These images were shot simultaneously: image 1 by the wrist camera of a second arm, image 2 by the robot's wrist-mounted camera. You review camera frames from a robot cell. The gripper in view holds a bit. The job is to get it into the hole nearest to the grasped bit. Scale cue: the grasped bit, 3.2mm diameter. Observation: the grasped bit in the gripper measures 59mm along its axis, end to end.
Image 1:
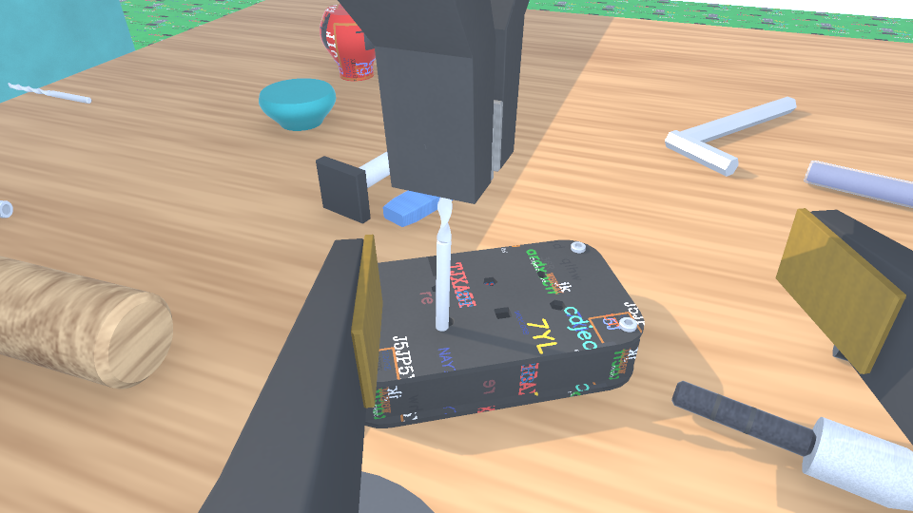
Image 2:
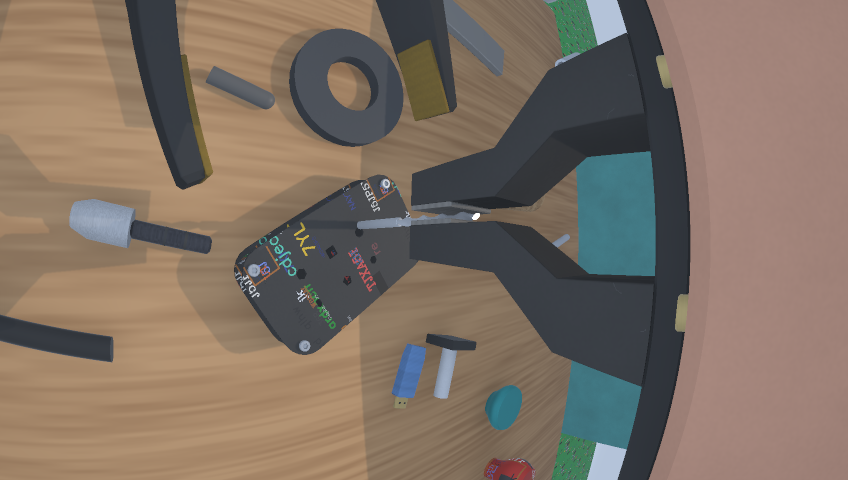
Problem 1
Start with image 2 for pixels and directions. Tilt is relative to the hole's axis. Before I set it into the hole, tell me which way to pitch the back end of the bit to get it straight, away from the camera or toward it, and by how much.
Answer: Away from the camera by 2°
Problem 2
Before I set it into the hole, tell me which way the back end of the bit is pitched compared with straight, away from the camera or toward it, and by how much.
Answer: Toward the camera by 2°
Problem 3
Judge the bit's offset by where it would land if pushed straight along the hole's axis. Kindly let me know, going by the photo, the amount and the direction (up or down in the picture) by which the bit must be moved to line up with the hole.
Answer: Down, 2.7 mm
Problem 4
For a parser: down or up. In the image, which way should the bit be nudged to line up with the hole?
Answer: down
